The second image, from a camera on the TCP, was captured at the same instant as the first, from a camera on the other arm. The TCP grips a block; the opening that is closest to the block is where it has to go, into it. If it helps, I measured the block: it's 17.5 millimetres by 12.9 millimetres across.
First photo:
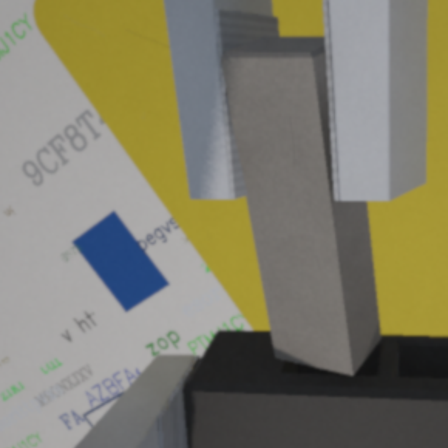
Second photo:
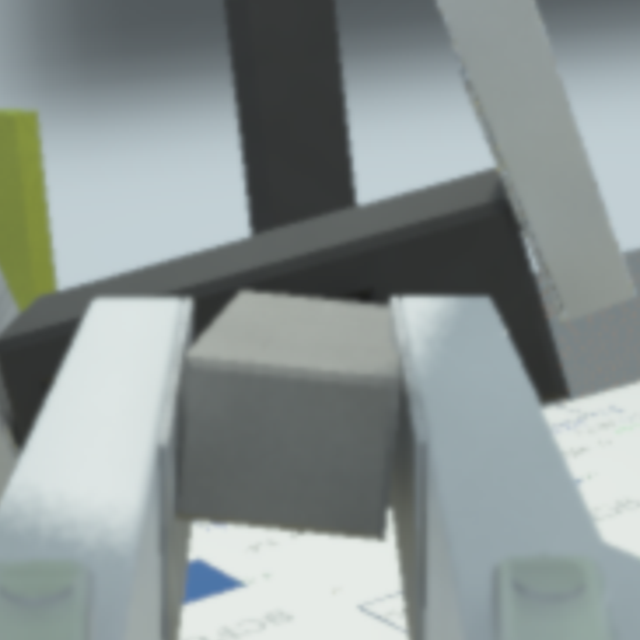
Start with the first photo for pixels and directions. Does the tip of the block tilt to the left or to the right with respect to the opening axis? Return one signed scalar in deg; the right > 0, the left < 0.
5
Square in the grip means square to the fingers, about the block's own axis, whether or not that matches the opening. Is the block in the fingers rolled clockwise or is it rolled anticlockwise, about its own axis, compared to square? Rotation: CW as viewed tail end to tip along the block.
clockwise
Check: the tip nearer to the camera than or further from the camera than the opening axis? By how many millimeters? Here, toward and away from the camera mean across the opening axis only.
nearer, 2 mm
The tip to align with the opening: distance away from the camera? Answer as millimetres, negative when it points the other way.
2
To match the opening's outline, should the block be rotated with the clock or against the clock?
against
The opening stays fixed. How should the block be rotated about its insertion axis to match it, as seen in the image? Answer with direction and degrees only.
counterclockwise 22 degrees
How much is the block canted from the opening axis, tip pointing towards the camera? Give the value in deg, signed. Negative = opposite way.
-6
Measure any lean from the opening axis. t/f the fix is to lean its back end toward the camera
false
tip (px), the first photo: (329, 350)
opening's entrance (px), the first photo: (335, 355)
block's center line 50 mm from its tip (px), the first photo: (294, 111)
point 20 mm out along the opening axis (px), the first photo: (332, 265)
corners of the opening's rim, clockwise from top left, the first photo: (296, 338), (381, 341), (377, 374), (285, 370)
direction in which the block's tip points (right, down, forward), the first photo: [0.10, 0.89, 0.44]
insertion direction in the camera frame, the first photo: [0.01, 0.94, 0.33]
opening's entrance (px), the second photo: (311, 370)
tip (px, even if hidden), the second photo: (310, 354)
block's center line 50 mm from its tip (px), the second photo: (291, 425)
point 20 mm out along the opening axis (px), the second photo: (297, 422)
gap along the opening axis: 2 mm
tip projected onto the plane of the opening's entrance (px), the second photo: (312, 348)
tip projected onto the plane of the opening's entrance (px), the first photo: (329, 361)
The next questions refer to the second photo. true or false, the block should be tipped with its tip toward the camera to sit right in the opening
true
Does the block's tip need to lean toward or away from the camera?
It needs to lean toward the camera.
